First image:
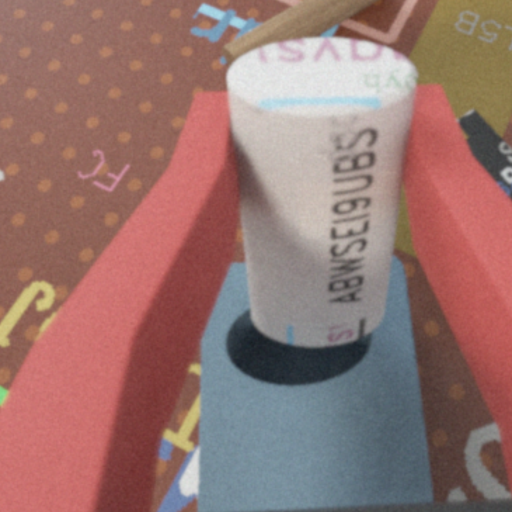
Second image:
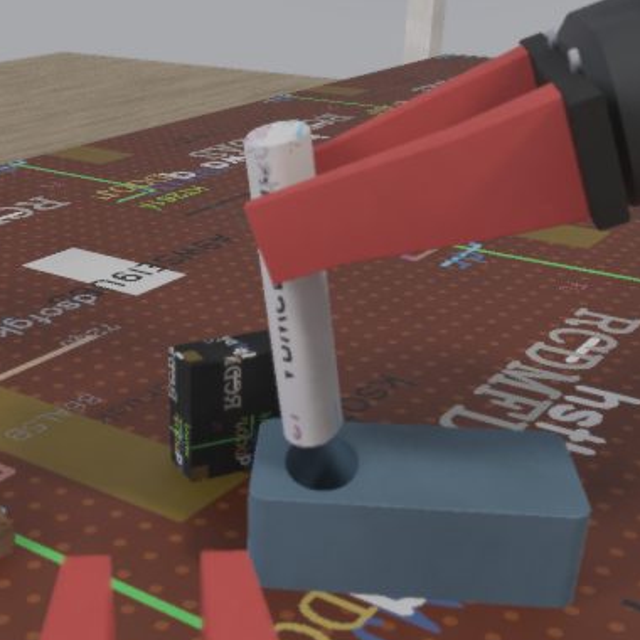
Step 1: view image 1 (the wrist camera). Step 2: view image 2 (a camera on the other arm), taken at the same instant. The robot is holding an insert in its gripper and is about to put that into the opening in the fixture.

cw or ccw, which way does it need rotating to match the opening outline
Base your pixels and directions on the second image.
ccw

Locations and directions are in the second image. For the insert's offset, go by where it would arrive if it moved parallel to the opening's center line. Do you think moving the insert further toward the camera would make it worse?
No

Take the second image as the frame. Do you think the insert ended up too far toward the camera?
No

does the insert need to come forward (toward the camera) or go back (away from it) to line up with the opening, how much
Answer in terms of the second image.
forward, 4.2 mm

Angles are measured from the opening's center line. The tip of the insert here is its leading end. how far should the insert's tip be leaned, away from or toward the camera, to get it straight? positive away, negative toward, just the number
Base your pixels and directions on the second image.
+2°

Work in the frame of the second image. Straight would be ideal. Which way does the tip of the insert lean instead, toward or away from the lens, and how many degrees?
Toward the lens, 2°

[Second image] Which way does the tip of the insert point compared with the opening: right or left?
Right

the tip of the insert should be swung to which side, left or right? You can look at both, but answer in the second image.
left

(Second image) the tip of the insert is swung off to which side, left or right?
right

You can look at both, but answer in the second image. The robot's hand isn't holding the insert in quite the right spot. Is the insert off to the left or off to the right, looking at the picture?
It's off to the left.

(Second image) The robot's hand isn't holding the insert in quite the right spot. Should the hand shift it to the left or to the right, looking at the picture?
It should shift it to the right.
